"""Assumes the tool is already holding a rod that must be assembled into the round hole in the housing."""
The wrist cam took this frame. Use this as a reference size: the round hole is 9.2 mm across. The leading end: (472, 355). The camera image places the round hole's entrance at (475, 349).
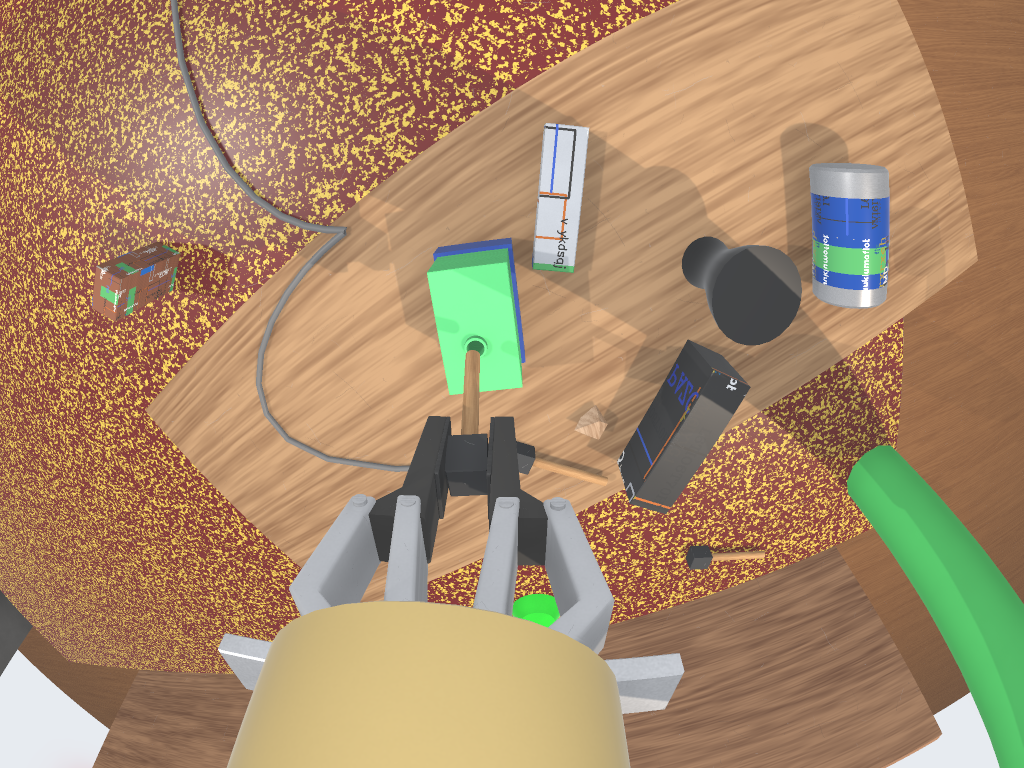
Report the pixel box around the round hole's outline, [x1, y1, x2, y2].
[466, 340, 484, 357]
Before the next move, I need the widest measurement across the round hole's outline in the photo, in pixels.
18 px
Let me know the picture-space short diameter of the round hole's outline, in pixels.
17 px
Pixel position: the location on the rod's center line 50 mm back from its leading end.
(469, 431)
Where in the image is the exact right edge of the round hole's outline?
(484, 350)
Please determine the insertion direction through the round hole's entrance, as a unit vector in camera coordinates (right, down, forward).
[0.00, -0.45, 0.90]
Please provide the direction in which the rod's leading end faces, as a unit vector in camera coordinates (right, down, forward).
[-0.04, -0.64, 0.77]
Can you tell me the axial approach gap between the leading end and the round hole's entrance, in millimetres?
16 mm
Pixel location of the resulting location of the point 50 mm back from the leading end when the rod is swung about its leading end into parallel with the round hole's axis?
(463, 407)
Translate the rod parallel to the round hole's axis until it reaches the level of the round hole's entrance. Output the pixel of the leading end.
(475, 343)
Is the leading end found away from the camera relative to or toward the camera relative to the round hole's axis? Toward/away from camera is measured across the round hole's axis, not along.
toward
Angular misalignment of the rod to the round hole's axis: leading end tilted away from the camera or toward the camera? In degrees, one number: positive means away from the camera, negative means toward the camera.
-12.7
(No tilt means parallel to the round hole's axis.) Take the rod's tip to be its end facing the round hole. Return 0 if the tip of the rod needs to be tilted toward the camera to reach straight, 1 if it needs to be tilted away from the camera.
1
